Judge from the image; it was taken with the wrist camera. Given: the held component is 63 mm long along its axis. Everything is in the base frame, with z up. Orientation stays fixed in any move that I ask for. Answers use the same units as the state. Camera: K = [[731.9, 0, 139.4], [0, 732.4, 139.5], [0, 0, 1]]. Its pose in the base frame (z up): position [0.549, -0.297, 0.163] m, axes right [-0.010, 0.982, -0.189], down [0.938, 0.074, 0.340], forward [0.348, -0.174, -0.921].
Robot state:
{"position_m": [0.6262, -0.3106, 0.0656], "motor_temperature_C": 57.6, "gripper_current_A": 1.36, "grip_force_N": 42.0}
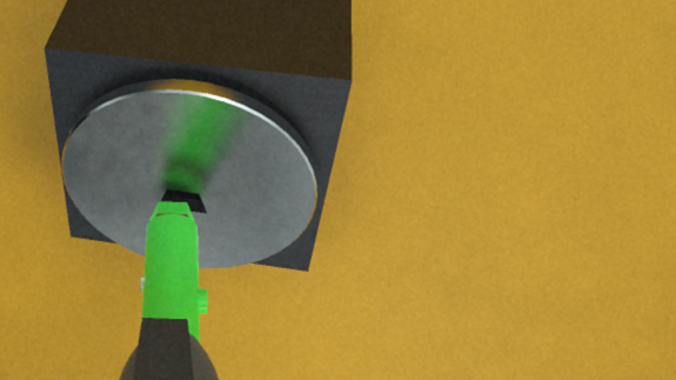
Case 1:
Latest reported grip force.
42.0 N
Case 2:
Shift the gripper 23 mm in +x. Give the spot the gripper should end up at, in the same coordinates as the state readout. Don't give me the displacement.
[0.6492, -0.3106, 0.0656]
